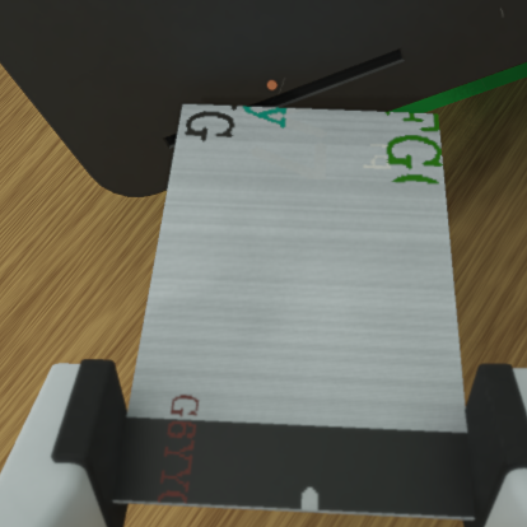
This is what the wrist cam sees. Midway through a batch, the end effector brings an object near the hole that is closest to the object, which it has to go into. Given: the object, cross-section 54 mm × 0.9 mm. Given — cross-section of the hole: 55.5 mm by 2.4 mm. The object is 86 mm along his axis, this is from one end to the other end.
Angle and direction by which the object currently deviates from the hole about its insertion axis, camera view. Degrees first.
20.4° clockwise

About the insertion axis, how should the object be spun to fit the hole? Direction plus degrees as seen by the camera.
CCW 20.4°

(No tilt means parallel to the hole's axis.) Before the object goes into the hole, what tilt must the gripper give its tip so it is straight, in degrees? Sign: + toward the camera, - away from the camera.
-4.7°

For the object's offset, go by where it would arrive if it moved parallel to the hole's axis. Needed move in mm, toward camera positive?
-1.8 mm

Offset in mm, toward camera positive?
1.8 mm

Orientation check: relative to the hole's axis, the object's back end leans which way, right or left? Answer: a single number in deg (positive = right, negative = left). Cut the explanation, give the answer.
-8.0

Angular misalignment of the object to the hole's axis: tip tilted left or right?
right

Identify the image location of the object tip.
(310, 110)

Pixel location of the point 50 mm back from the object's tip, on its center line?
(301, 308)

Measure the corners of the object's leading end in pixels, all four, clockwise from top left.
(189, 103), (431, 113), (430, 116), (189, 107)

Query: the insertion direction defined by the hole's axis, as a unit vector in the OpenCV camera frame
[-0.08, -0.82, 0.57]

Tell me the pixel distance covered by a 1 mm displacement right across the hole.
4.5

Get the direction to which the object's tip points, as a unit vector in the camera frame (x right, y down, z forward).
[0.05, -0.87, 0.48]

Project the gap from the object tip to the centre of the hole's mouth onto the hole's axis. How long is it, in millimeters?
7.7 mm

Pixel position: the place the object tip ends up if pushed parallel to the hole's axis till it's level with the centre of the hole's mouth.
(306, 88)

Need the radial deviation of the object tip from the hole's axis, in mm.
6.6 mm
